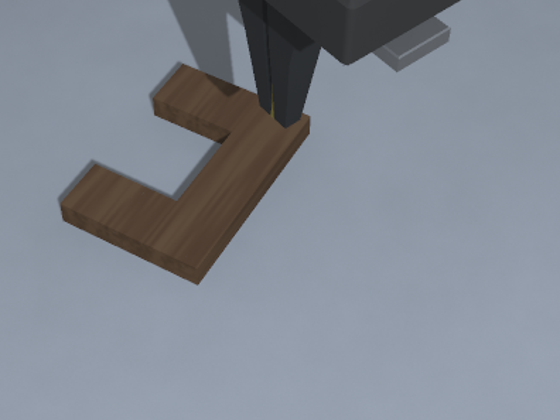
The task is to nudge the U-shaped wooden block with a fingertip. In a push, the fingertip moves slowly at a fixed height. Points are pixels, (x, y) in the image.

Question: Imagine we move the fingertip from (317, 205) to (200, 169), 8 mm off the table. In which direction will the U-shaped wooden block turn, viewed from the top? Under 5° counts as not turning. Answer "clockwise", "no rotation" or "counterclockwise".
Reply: no rotation
